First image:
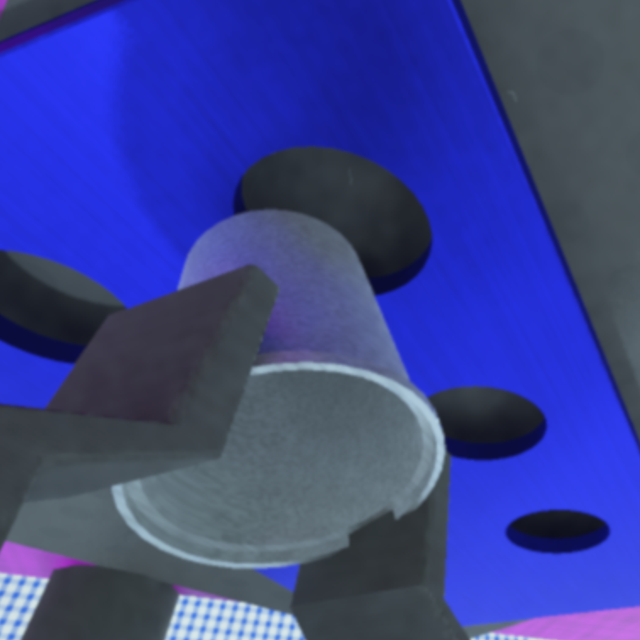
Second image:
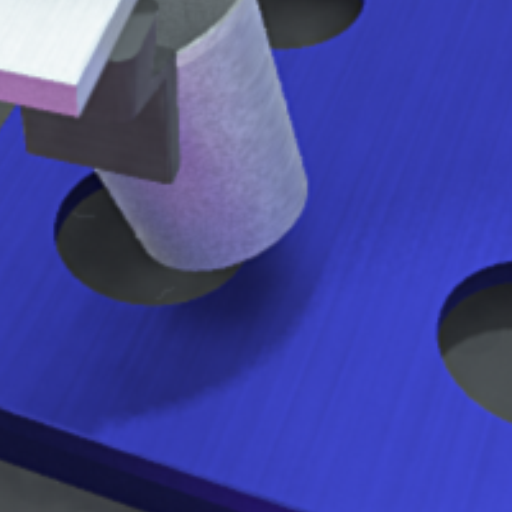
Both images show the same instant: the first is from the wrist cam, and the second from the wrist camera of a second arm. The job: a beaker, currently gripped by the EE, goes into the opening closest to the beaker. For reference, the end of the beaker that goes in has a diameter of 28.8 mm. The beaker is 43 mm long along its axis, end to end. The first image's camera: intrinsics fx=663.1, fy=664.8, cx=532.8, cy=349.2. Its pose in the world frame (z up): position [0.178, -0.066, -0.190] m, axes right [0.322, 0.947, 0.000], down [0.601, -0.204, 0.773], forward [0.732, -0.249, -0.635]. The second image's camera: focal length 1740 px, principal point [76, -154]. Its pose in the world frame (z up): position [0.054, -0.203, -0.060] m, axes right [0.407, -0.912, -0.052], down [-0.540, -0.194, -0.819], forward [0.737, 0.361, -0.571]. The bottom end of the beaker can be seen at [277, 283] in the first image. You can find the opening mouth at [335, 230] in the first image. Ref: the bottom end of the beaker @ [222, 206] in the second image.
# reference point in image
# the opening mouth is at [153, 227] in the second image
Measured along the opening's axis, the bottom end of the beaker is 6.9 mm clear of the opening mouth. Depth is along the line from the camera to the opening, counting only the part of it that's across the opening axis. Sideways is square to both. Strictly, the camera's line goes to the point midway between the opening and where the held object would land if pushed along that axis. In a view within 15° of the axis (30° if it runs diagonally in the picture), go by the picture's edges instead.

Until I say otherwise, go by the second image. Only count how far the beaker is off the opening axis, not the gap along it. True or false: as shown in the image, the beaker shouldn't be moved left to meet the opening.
False

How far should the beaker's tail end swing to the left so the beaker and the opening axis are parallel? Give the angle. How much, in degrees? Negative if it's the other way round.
-19

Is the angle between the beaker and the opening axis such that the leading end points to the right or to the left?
right

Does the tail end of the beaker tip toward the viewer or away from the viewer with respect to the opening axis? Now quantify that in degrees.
away, 7°

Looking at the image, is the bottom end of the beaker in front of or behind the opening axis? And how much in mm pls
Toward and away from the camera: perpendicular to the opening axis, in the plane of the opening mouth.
in front, 2.0 mm

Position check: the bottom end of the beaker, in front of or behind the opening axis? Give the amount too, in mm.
in front, 2.0 mm
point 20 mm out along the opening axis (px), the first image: [310, 316]
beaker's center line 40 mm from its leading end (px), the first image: [291, 461]
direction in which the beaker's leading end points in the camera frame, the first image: [-0.31, -0.65, 0.69]
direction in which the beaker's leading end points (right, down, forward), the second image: [0.36, 0.83, 0.43]
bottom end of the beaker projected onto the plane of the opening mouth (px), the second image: [222, 235]
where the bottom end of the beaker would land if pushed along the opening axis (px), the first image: [286, 256]

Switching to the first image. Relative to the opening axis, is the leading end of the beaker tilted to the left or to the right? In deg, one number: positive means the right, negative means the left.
-13

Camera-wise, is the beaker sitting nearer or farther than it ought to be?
farther

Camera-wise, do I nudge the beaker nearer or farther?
nearer
